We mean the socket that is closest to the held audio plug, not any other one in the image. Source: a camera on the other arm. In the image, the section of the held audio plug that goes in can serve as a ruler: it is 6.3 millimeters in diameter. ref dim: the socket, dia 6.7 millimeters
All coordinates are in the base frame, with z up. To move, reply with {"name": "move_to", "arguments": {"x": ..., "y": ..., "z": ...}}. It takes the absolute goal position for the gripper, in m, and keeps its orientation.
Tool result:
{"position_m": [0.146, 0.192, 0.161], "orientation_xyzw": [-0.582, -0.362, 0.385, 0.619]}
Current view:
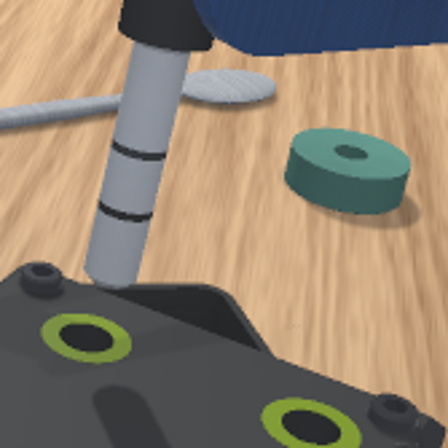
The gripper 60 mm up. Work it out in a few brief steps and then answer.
Now at [0.146, 0.192, 0.161]
Move by [0.000, 0.000, 0.060]
x: 0.146 + 0.000 = 0.146
y: 0.192 + 0.000 = 0.192
z: 0.161 + 0.060 = 0.221
Answer: {"name": "move_to", "arguments": {"x": 0.146, "y": 0.192, "z": 0.221}}

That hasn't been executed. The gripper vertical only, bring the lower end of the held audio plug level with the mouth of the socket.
{"name": "move_to", "arguments": {"x": 0.146, "y": 0.192, "z": 0.152}}
